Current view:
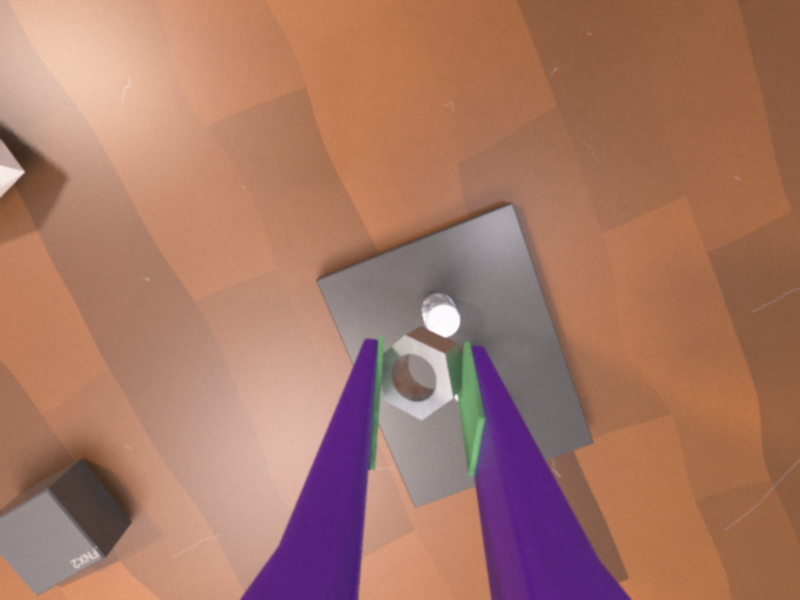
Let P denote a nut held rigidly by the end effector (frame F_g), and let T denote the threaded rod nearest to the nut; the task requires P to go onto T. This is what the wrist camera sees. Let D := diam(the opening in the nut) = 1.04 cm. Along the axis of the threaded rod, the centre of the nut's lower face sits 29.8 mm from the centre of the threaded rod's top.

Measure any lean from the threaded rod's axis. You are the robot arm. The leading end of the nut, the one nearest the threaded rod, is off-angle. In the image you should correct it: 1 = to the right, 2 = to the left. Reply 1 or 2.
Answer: 2
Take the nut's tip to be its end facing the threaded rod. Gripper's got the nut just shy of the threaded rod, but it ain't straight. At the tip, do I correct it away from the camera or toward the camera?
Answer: Toward
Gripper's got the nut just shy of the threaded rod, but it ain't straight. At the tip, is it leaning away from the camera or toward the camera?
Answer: Away
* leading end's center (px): [429, 366]
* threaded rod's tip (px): [443, 321]
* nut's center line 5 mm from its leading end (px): [420, 372]
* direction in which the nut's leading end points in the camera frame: [0.44, -0.19, 0.88]
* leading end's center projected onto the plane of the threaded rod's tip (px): [420, 329]
